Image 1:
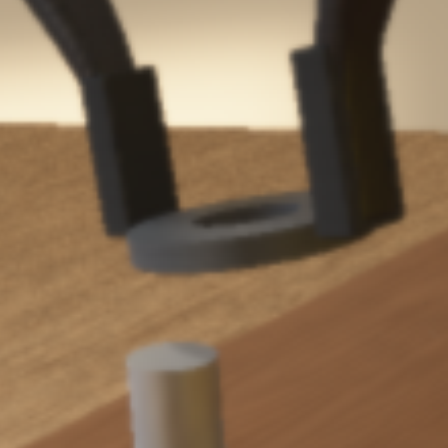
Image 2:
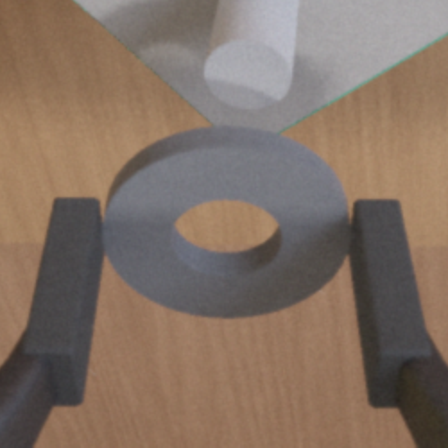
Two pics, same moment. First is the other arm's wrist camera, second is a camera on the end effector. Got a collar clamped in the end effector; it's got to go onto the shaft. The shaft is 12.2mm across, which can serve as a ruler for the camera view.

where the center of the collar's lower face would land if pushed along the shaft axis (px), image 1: [257, 328]

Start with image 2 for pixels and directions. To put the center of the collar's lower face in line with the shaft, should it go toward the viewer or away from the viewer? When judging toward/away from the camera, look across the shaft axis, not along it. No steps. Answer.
toward

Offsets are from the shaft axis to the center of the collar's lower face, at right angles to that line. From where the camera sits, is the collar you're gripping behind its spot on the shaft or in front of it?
Behind
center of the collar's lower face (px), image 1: [251, 245]
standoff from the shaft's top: 12.0 mm
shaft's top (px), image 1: [171, 356]

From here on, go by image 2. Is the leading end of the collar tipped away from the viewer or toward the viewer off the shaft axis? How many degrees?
0.9° away

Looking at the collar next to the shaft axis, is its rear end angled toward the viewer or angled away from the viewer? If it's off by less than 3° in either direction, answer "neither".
neither
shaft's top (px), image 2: [247, 75]
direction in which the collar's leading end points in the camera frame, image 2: [0.01, -0.57, 0.82]
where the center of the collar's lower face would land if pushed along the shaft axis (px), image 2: [235, 155]
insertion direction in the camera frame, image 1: [0.12, 0.97, 0.23]

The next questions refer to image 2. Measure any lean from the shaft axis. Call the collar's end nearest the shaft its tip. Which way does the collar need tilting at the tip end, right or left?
Right

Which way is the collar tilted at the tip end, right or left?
Left
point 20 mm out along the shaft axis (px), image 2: [232, 177]
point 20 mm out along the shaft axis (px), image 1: [159, 211]
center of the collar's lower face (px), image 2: [226, 215]

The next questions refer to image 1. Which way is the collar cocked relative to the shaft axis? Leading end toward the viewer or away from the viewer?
toward

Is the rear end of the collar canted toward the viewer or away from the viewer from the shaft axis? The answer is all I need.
away

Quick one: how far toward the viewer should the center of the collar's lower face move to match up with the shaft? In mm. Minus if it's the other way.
10.0

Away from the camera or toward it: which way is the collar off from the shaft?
away
